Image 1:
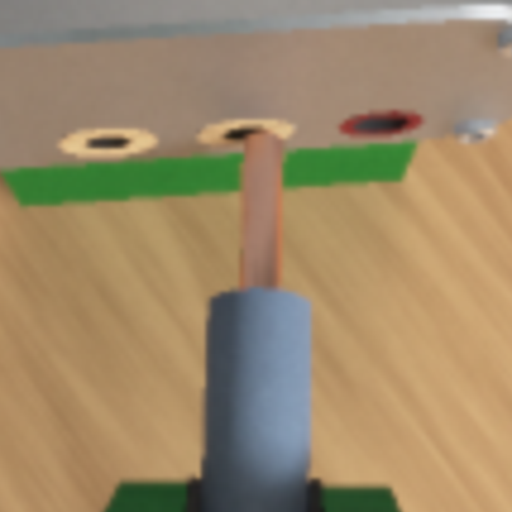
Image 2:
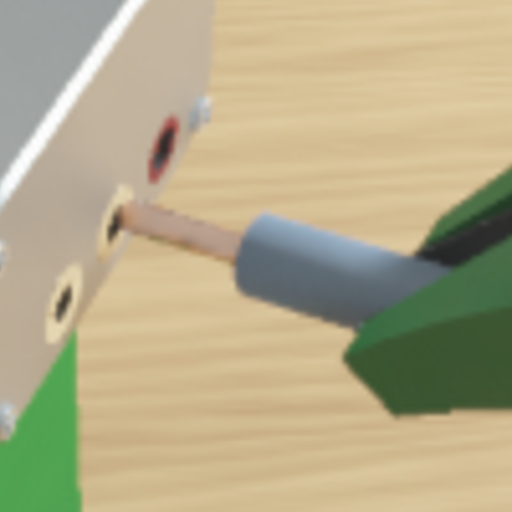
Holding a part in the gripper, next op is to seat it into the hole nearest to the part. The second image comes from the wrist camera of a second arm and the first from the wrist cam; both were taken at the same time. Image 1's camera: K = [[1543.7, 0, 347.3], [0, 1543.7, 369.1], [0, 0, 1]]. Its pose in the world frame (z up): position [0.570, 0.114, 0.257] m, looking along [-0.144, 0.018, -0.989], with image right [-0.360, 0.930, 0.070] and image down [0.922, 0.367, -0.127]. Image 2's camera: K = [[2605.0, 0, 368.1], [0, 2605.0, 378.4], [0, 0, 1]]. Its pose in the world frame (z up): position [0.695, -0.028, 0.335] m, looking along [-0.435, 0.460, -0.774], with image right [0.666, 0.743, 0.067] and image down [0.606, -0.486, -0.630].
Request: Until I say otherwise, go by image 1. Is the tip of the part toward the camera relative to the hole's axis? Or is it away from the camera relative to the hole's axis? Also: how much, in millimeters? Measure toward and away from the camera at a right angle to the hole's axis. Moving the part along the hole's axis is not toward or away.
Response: Toward, 0.2 mm
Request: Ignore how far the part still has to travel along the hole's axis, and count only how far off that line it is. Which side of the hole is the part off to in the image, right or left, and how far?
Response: Right, 1.8 mm
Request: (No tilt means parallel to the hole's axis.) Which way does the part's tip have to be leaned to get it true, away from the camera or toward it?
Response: Toward
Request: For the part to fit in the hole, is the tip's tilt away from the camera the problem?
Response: Yes
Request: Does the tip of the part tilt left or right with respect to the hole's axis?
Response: Right
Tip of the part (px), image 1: (263, 135)
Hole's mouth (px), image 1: (245, 133)
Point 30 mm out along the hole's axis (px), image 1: (270, 433)
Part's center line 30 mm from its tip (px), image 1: (256, 427)
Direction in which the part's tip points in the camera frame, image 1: [0.01, -0.95, 0.30]
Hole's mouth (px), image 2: (114, 224)
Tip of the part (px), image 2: (124, 214)
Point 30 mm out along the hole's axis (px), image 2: (350, 306)
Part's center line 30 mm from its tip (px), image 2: (347, 283)
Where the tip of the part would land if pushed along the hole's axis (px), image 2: (120, 212)
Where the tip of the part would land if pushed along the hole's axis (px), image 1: (263, 131)
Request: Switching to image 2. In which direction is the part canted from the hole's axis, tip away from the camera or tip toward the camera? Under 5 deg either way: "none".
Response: Away
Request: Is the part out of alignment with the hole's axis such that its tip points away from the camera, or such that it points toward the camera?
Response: Away
